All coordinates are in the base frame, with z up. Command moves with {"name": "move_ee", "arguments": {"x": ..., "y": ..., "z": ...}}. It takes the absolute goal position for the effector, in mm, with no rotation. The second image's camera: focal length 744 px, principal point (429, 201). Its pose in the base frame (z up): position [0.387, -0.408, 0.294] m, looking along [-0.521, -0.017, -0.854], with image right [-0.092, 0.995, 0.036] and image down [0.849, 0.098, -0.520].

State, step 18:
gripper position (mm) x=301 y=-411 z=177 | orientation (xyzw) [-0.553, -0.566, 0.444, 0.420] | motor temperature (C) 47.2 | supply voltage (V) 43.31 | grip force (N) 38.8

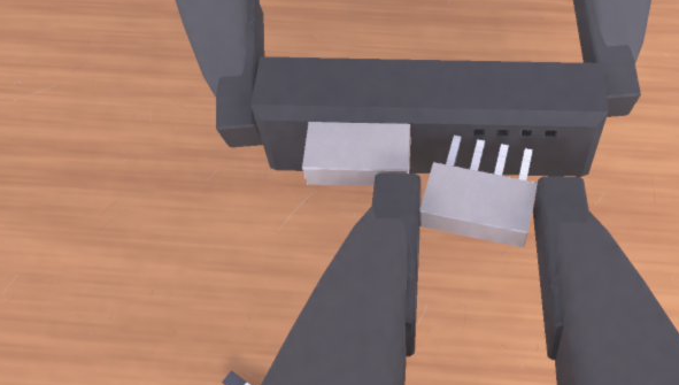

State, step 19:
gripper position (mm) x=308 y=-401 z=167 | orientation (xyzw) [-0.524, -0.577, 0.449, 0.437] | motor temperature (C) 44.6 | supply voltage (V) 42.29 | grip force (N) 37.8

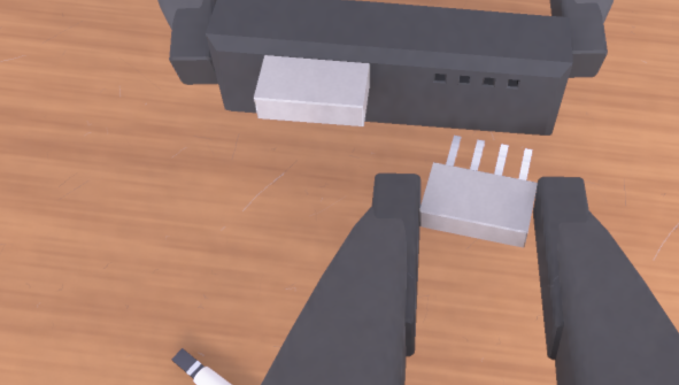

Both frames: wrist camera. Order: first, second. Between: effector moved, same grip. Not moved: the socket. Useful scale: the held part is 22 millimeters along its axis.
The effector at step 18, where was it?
x=301 y=-411 z=177
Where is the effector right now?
x=308 y=-401 z=167
